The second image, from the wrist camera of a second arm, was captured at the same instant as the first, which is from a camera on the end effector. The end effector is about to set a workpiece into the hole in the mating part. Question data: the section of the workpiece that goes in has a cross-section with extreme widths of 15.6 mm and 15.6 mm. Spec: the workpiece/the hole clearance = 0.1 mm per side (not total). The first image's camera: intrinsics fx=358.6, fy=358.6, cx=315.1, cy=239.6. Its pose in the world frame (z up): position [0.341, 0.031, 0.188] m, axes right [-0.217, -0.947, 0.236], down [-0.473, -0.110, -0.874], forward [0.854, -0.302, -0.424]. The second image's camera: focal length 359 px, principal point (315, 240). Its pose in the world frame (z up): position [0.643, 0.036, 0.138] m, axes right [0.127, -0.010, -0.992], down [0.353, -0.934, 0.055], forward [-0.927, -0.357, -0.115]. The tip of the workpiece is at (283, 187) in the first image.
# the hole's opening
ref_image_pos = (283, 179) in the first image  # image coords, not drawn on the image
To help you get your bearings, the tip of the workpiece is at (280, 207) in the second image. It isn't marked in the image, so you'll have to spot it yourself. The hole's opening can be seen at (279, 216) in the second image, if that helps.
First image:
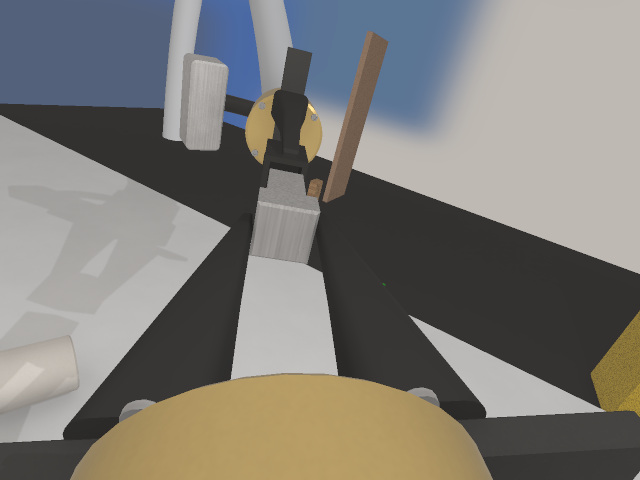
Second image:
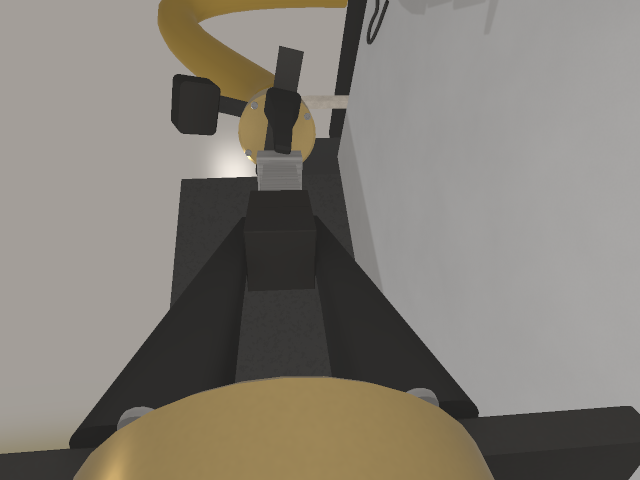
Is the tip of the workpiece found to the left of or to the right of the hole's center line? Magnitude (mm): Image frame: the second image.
1 mm right

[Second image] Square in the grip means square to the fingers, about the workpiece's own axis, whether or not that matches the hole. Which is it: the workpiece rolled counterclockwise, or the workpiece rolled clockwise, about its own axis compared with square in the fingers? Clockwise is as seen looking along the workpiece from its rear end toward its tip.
Clockwise
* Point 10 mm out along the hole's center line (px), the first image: (283, 186)
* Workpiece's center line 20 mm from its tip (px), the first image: (283, 203)
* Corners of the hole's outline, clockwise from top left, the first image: (270, 161), (302, 167), (295, 197), (264, 191)
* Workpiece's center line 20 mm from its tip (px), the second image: (280, 189)
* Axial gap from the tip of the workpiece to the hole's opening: 9 mm
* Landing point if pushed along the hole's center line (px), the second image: (281, 216)
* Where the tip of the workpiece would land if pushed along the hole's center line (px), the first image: (283, 180)
